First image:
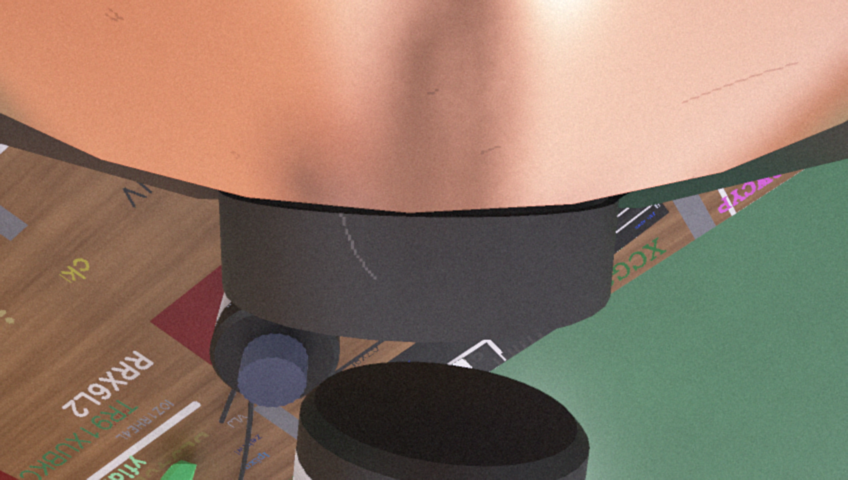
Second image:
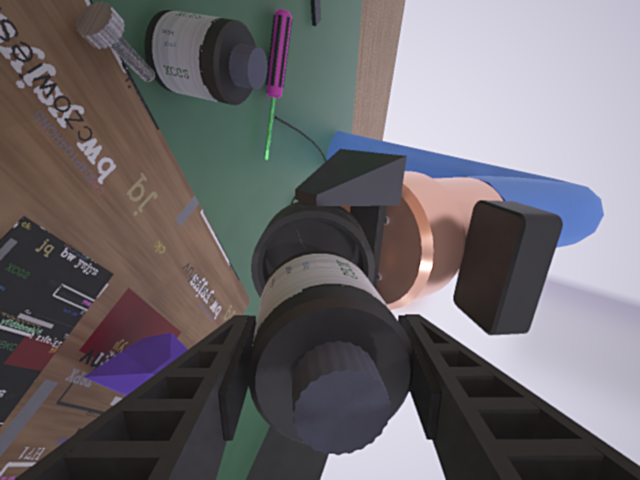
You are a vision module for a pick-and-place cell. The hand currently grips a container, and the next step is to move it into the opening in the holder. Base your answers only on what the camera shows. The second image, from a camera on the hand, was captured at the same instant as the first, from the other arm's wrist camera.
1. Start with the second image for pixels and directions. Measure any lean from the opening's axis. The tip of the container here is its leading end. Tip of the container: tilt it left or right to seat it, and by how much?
Right by 6°

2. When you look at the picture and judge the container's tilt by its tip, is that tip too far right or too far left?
The tip is too far left.

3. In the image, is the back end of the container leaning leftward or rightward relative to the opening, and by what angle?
Rightward, 6°

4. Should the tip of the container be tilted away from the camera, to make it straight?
No

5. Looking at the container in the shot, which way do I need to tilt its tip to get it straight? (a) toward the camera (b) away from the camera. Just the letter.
a

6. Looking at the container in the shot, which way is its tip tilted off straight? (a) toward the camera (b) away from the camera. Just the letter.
b

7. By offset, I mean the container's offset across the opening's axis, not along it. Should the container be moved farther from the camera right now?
No

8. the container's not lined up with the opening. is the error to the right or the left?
to the right
